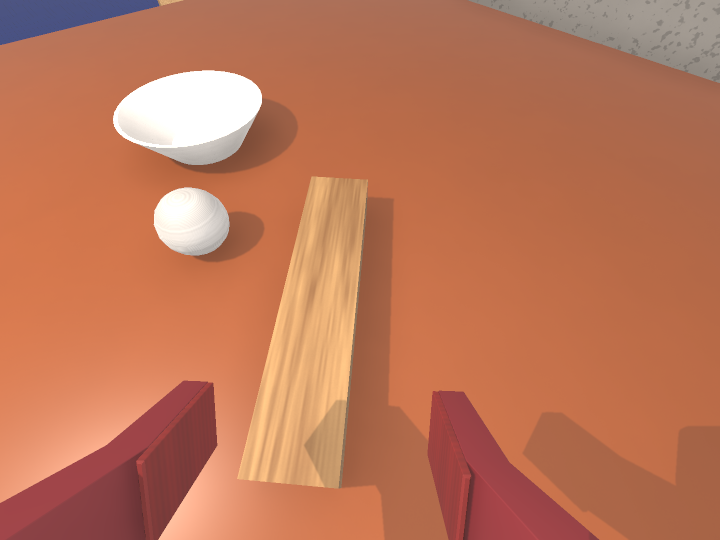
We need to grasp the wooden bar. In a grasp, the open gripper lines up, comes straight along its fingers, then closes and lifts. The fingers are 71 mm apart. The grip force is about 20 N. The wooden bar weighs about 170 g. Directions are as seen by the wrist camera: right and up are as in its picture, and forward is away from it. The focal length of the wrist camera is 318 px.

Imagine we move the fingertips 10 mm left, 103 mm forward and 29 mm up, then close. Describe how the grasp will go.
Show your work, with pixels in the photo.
Open fingertips: (271, 298) and (379, 302)
Their height above the table: 15 mm
Way in: clear.
The fingers overlap it by 34 mm from their tips.
Width at the pads: 45 mm
Once gripped, the pads press on it head-on.
Weight: about 170 g
Center of mass: (323, 299)
The pads can hold that.
Answer: It's held firmly, and lifts cleanly.
